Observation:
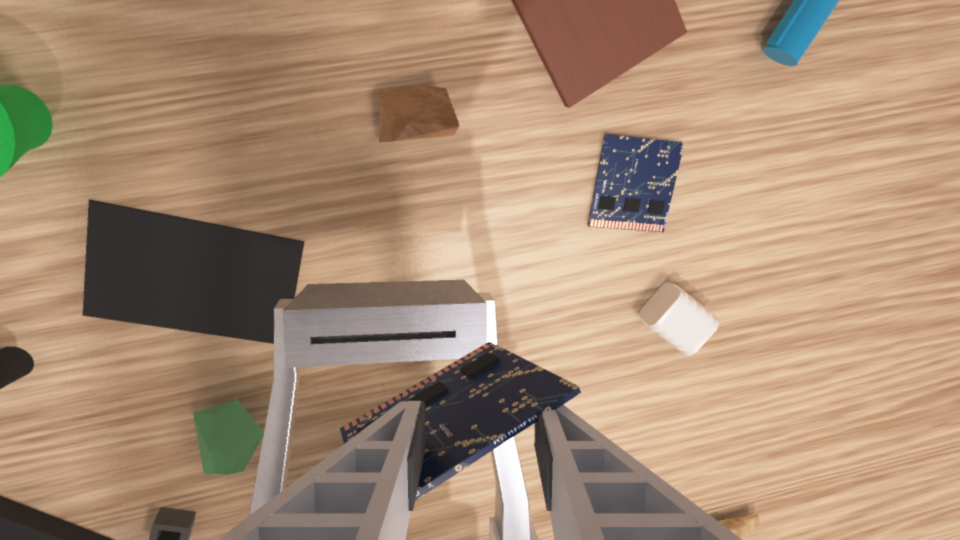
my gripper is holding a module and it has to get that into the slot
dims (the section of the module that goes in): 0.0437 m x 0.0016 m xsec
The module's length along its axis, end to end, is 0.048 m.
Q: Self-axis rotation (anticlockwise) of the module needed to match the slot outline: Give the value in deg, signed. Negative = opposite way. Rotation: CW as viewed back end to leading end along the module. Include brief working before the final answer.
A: Across its leading end, its midline runs from (342, 430) to (489, 344)
Matched to the slot, that would run from (332, 395) to (497, 376)
So it's rolled about 25° anticlockwise
So: -25
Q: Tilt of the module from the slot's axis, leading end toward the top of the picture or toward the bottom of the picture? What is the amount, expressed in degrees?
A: down, 4°
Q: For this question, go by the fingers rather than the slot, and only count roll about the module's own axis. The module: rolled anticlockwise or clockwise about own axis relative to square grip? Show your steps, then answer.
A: Across its leading end, its midline runs from (342, 430) to (489, 344)
Square in the fingers, that would run from (332, 393) to (497, 378)
So it's rolled about 26° anticlockwise
So: anticlockwise
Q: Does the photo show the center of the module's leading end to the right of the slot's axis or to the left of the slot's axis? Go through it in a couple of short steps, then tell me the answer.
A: Leading end at (418, 385), slot at (384, 337)
Gap along the axis ≈ 31.3 mm
Pushed straight in, it lands at (413, 352)
Its miss has a component of 28.3 px to the right
Scale that way ≈ 3.25 px/mm
Offset = 28.3 / 3.25 = 8.7 mm
So: right
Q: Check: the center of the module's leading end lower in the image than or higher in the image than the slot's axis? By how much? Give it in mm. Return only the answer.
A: lower, 5.2 mm
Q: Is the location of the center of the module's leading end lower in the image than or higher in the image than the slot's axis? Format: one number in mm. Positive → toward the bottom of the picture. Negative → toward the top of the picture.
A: +5.2
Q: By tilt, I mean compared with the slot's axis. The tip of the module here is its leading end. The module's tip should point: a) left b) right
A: b
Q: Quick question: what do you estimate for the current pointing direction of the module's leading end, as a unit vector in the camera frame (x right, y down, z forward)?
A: [-0.33, -0.05, 0.94]
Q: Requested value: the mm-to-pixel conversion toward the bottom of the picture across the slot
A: 3.2
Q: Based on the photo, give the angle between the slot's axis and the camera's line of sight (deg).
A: 14°
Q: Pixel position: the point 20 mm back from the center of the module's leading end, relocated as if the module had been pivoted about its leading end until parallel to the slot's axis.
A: (423, 415)
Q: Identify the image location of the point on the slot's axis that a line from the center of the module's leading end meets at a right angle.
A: (384, 367)
